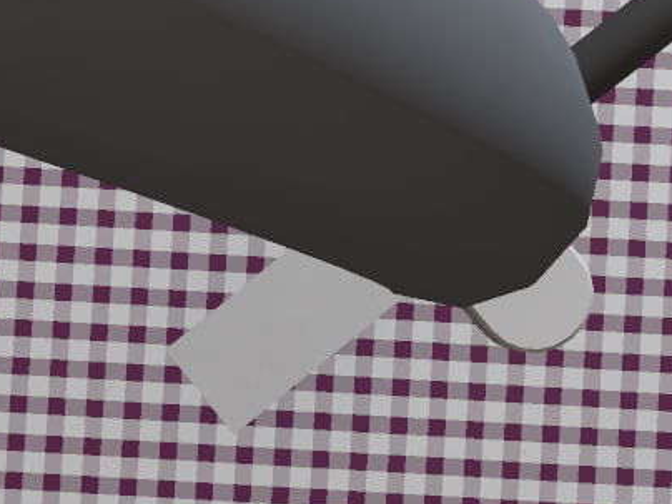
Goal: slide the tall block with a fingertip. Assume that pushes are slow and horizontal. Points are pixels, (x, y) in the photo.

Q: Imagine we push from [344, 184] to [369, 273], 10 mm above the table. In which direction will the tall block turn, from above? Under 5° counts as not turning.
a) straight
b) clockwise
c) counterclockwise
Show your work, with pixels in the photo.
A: In the photo, it goes mostly down.
The center of mass is at [287, 322].
The push's line passes right of the center of mass.
Pushing down, right of the center of mass, turns it clockwise.
Answer: b
